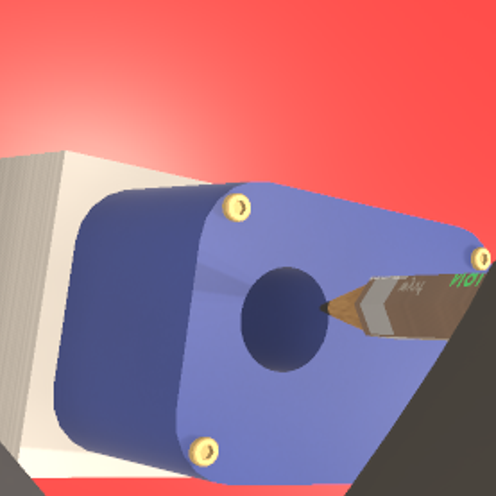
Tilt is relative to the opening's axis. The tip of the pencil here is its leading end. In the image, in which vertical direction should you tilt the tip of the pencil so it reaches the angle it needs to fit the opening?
Up
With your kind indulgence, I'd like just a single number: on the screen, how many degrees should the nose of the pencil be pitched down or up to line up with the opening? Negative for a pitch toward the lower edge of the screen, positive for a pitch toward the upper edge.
+2°
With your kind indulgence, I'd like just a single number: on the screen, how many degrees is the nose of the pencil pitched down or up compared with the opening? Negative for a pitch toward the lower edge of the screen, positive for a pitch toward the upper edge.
-2°
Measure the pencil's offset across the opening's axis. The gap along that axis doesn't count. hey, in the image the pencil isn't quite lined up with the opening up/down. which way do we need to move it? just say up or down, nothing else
down
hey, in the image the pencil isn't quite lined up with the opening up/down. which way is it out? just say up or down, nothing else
up
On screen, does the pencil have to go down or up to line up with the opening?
Down
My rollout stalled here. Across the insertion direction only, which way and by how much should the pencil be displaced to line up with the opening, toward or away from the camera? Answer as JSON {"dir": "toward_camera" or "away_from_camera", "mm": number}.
{"dir": "toward_camera", "mm": 4.1}
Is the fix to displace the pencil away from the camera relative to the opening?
No
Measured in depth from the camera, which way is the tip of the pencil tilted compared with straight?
Away from the camera
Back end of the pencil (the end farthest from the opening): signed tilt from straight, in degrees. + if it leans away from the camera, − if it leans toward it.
-6°
